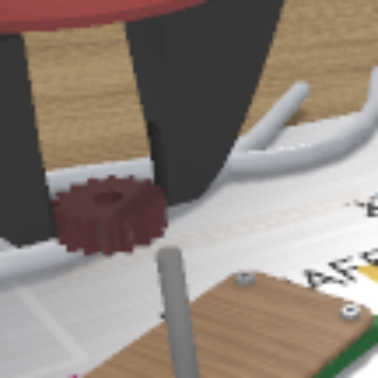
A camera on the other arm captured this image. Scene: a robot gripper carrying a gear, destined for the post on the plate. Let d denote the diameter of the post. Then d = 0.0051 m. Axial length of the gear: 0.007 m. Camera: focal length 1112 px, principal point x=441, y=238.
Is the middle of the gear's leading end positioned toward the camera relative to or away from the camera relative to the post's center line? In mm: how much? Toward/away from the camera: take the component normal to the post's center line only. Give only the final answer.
toward, 1 mm
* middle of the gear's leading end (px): x=112, y=231
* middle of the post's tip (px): x=168, y=252
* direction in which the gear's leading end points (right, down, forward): [-0.02, 0.88, 0.47]
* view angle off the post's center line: 61.4°
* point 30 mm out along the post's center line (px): x=147, y=110
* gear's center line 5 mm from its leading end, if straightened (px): x=108, y=207
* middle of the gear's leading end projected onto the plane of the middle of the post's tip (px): x=118, y=263
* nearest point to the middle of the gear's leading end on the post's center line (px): x=163, y=220
